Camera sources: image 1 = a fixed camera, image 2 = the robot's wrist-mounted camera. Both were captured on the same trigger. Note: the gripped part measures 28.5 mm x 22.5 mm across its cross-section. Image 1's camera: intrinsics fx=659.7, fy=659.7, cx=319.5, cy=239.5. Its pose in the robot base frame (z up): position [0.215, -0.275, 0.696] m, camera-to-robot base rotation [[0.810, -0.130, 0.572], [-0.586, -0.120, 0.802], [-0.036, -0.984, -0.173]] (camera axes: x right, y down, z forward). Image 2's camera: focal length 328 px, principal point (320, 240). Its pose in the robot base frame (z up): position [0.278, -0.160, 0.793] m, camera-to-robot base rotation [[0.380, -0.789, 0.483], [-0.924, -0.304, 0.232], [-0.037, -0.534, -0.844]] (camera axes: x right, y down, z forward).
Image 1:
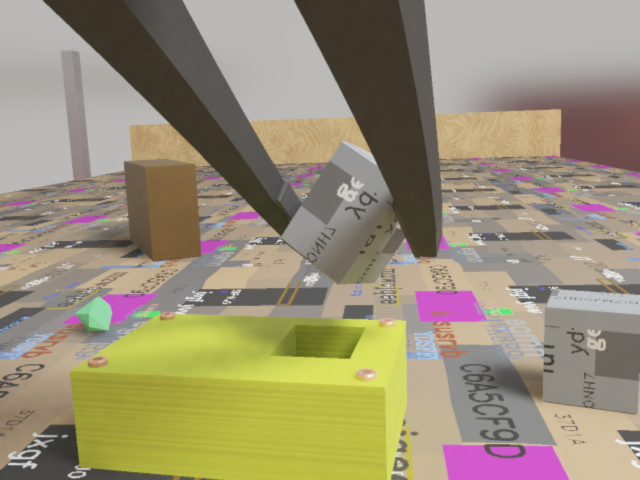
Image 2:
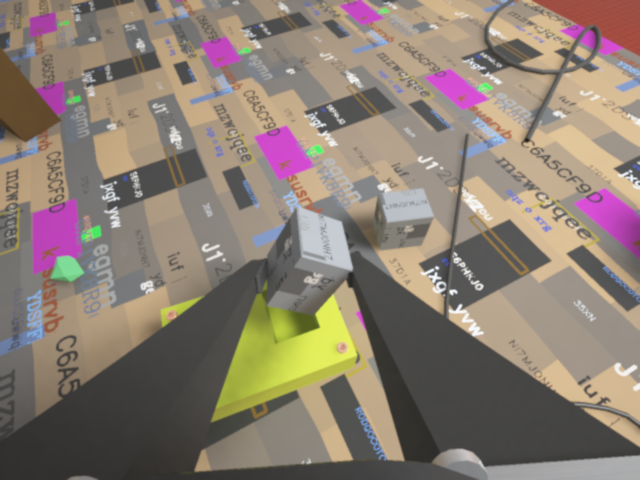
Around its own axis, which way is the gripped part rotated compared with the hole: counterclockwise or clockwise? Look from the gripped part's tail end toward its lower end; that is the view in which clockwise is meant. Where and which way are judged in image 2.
clockwise

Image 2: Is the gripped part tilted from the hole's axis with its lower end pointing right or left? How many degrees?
34° left

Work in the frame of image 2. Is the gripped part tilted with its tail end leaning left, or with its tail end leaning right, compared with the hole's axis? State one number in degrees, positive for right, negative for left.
34

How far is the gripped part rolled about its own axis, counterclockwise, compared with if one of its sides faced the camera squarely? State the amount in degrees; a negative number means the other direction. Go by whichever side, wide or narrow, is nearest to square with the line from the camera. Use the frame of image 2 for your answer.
30

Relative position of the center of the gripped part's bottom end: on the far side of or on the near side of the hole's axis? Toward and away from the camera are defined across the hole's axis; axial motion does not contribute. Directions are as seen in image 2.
far side

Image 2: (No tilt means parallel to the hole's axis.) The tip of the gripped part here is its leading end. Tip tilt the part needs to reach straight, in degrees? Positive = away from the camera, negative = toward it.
+5°

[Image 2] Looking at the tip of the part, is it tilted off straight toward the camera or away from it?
Toward

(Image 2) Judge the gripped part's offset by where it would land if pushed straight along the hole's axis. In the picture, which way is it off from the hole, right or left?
right

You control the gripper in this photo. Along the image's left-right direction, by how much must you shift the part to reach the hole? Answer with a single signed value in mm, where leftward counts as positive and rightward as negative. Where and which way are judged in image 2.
+3 mm
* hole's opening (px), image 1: (320, 340)
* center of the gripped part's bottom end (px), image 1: (328, 262)
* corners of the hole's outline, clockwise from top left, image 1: (295, 324), (365, 327), (350, 359), (269, 355)
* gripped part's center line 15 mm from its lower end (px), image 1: (355, 221)
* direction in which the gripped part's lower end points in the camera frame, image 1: [-0.53, 0.82, 0.20]
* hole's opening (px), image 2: (289, 308)
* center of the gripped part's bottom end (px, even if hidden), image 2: (289, 285)
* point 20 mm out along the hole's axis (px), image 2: (284, 293)
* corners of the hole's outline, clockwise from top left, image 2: (260, 291), (302, 277), (320, 327), (275, 344)
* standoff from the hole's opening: 24 mm
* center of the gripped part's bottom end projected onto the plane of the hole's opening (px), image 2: (294, 304)
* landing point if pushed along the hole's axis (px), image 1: (331, 339)

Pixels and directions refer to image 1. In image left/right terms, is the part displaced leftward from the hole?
No
